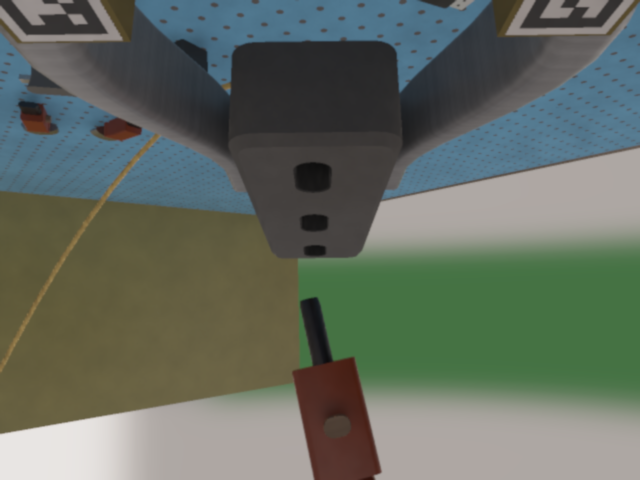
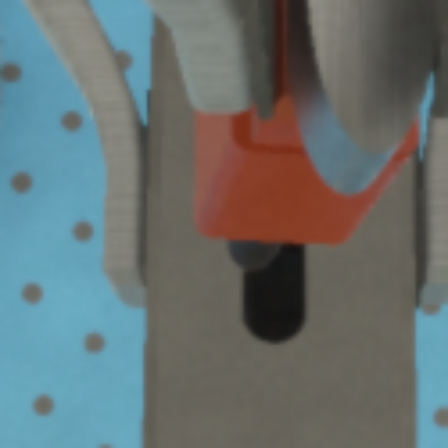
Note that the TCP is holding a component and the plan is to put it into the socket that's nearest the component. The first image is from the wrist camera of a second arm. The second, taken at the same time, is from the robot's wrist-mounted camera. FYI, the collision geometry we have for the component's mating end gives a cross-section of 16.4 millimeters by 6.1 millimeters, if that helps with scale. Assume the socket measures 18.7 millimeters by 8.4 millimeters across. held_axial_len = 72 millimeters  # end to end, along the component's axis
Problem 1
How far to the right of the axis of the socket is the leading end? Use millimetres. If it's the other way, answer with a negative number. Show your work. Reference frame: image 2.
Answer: Leading end at (250, 211), socket at (274, 276)
Gap along the axis ≈ 25.1 mm
Pushed straight in, it lands at (261, 266)
Its miss has a component of 11.2 px left
Scale that way ≈ 7.17 px/mm
Offset = 11.2 / 7.17 = 1.6 mm
Answer: -1.6

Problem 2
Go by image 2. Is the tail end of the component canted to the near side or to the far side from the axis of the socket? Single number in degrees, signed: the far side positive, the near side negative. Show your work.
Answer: Leading end at (250, 211)
50 mm back along its center line: (325, 63)
If it were straight, that would be at (218, 50)
The difference has a component of 26.8 px to the near side
At about 9.63 px/mm, that's 26.8 / 9.63 = 2.8 mm
Its tail end leans asin(2.8 / 50) = 3° that way, so its leading end points to the far side
Answer: -3

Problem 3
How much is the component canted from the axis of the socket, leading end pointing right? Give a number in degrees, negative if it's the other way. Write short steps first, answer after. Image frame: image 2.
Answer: Leading end at (250, 211)
50 mm back along its center line: (325, 63)
If it were straight, that would be at (218, 50)
The difference has a component of 103.4 px right
At about 10.32 px/mm, that's 103.4 / 10.32 = 10.0 mm
Its tail end leans asin(10.0 / 50) = 12° that way, so its leading end points left
Answer: -12

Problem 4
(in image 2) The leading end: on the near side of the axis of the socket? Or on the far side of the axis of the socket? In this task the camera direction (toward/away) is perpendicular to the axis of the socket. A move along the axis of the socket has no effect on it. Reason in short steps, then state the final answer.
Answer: Image 2: leading end at (250, 211), socket at (274, 276)
Image 1: leading end at (309, 301), socket at (314, 223)
Let g be the gap along the axis, d the offset away from image 2's camera, and s the offset to the right in image 2
s ≈ -1.6 mm
In image 2 it looks 8.5 mm out along the axis: 0.28 g + 0.96 d + 0.01 s = 8.5
In image 1 it looks 23.6 mm out along the axis: 0.96 g - 0.29 d - 0.05 s = 23.6
Solving: g = 25.0 mm, d = 1.6 mm
Answer: Far side
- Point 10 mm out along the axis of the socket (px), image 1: (314, 253)
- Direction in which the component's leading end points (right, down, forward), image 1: [-0.22, -0.95, 0.24]
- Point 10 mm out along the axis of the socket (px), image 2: (270, 255)
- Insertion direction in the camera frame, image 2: [0.00, 0.24, 0.97]
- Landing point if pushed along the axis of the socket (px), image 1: (308, 222)

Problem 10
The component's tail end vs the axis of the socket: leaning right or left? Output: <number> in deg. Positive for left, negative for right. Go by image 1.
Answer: -12

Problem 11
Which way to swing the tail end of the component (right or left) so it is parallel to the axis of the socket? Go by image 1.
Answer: Left
